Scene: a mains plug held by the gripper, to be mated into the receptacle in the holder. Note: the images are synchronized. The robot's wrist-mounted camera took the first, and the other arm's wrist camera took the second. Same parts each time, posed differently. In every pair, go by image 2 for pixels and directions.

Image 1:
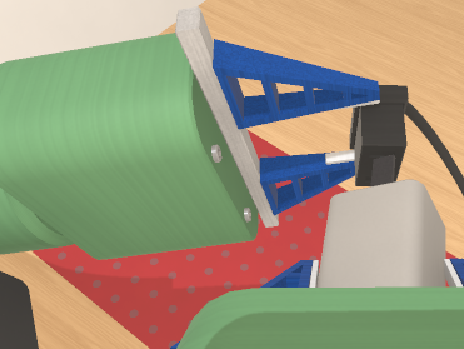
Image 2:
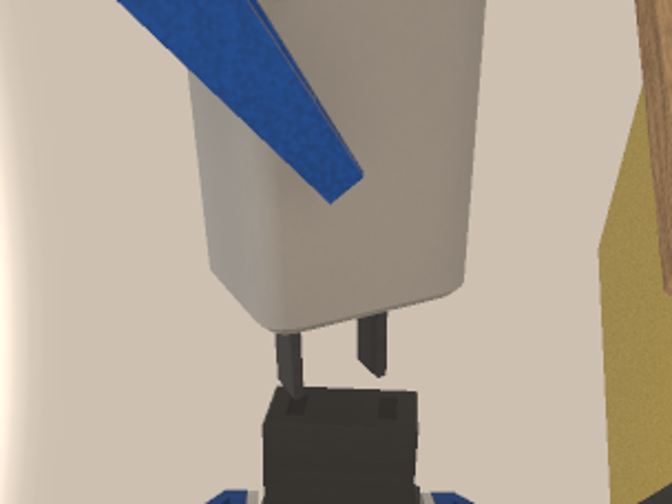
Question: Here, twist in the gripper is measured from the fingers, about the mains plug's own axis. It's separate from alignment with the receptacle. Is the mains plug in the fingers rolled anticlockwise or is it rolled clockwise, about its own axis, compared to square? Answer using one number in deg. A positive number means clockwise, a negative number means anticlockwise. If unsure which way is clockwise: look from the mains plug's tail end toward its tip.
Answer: -25
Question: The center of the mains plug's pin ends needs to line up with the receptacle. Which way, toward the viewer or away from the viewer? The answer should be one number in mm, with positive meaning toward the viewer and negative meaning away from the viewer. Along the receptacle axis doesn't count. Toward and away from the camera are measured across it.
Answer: 3.5
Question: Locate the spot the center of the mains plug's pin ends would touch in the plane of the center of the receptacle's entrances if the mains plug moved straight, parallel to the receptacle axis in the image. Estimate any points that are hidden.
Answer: [331, 395]

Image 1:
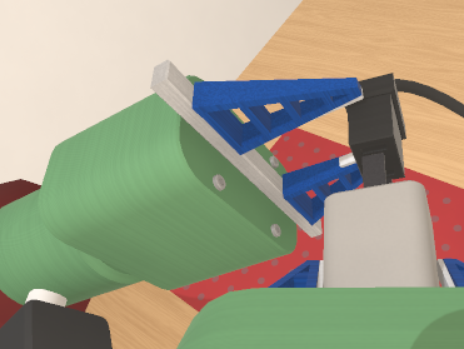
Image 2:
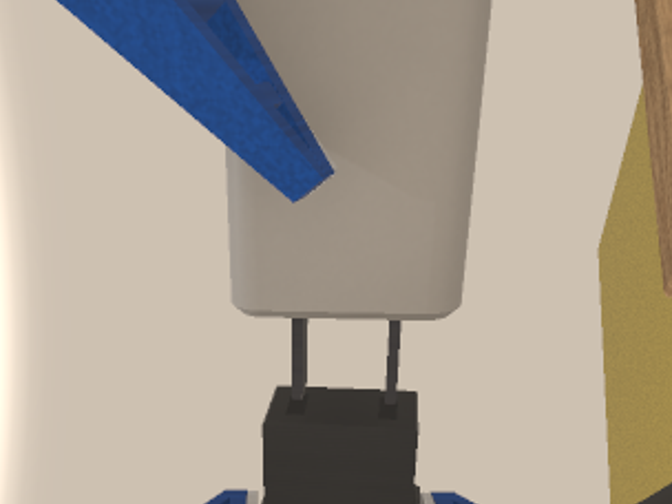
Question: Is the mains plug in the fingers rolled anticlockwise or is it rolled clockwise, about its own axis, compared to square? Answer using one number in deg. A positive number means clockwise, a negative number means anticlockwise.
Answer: -15
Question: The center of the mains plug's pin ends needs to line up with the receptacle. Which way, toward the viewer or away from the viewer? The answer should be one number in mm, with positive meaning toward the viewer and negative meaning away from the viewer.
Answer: -0.3
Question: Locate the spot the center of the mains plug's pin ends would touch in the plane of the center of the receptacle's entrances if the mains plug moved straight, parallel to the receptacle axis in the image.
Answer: [344, 406]
